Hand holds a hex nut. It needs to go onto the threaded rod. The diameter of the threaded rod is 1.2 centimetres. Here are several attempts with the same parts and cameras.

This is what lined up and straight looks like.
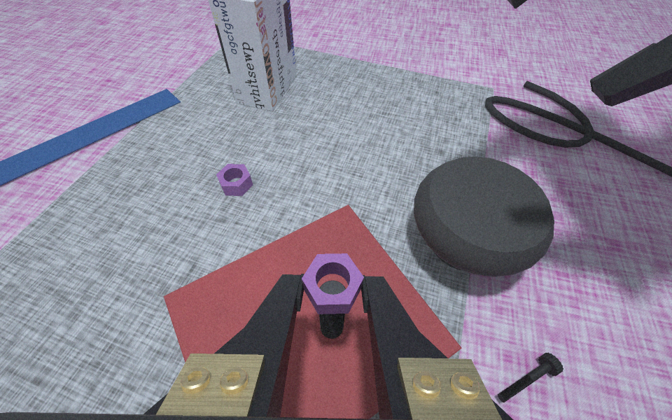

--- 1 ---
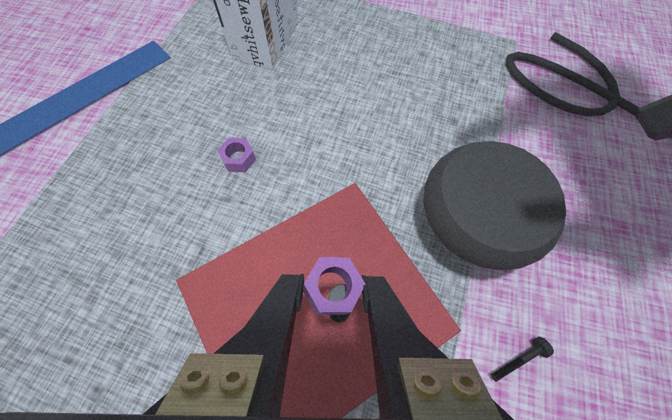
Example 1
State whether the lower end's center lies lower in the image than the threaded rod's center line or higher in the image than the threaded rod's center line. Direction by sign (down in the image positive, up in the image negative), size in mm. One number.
-2.3
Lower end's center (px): (330, 288)
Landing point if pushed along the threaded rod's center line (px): (330, 292)
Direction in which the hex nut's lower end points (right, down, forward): [-0.17, 0.38, 0.91]

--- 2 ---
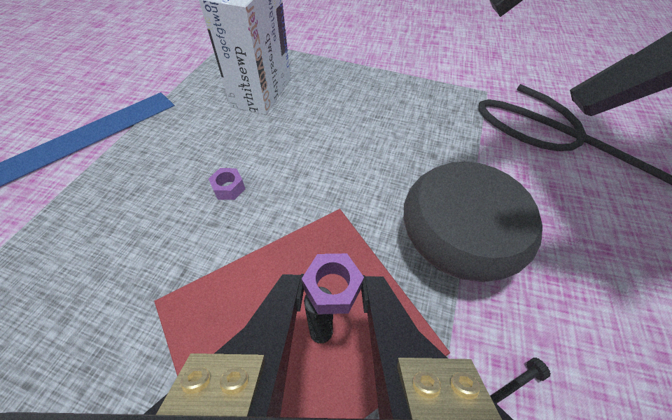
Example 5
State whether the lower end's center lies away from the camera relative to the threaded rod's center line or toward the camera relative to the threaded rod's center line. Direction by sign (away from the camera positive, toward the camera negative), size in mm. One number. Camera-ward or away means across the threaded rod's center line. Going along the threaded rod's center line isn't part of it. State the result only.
+1.5
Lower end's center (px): (332, 288)
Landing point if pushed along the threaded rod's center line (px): (332, 295)
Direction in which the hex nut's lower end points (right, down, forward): [-0.02, 0.58, 0.81]

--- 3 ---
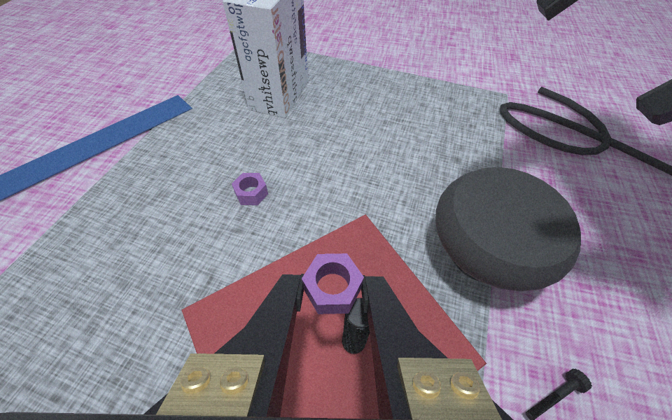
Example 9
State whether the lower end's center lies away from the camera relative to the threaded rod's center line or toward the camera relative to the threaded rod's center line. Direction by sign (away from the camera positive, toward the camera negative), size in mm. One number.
+5.2
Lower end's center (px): (332, 288)
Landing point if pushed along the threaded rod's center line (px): (332, 294)
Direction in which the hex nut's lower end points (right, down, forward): [-0.02, 0.58, 0.81]

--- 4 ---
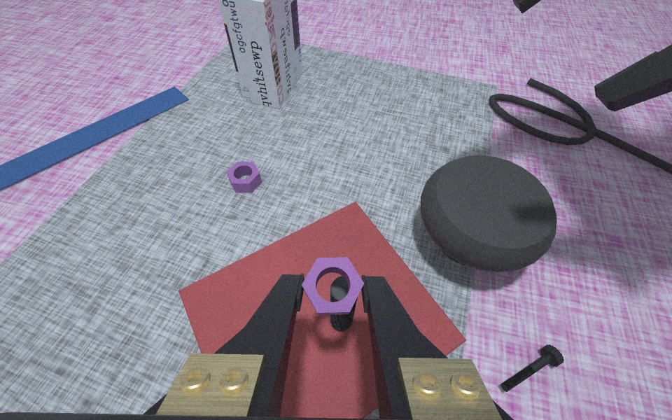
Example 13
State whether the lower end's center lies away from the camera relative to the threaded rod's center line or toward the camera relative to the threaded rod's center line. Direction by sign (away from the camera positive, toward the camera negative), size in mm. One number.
-3.7
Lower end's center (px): (332, 288)
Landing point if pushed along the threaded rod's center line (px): (332, 296)
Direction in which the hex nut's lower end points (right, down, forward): [-0.03, 0.37, 0.93]

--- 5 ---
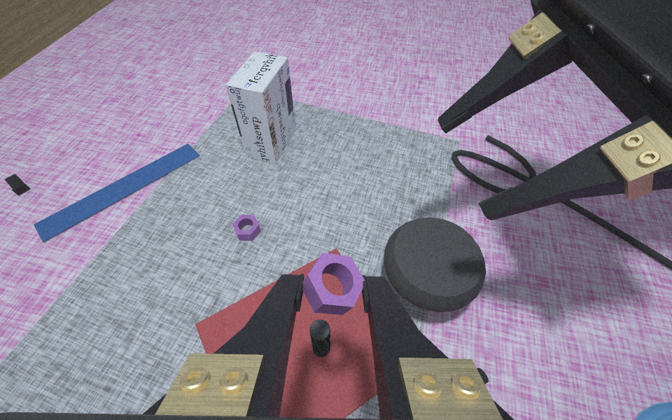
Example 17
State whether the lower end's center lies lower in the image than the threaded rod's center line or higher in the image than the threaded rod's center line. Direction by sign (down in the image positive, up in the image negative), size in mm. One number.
+4.7
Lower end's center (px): (328, 288)
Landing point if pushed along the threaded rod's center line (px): (328, 338)
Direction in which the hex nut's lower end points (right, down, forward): [-0.36, 0.53, 0.77]

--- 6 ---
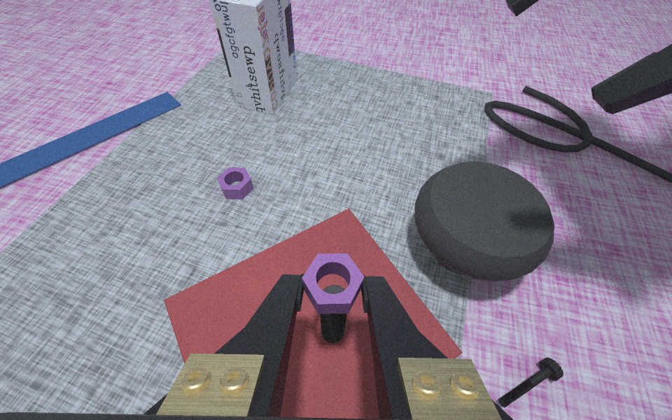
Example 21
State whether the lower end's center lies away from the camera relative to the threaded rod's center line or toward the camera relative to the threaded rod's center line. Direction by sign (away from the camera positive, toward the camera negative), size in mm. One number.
+1.4
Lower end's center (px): (332, 288)
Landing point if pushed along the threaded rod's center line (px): (332, 295)
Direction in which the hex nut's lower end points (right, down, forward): [-0.03, 0.59, 0.80]

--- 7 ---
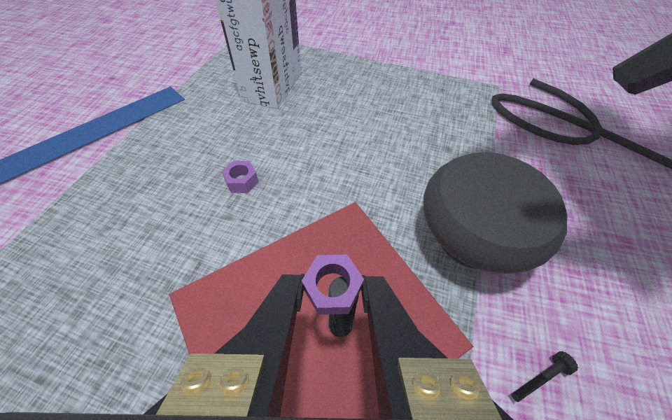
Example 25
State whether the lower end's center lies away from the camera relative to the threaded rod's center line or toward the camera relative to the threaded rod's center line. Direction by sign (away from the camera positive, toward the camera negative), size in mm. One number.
-0.3
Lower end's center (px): (332, 288)
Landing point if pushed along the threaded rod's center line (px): (332, 289)
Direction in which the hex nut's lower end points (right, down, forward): [-0.02, 0.51, 0.86]
